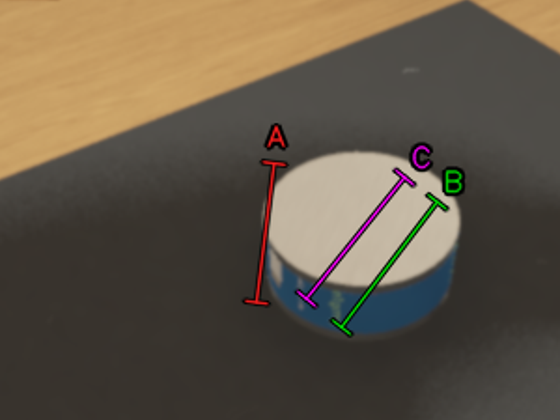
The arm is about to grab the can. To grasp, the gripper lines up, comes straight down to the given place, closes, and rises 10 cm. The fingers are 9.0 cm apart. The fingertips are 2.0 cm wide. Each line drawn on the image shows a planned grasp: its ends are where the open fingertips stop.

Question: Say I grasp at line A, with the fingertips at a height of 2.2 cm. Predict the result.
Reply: A finger catches its edge, and pushes it aside.
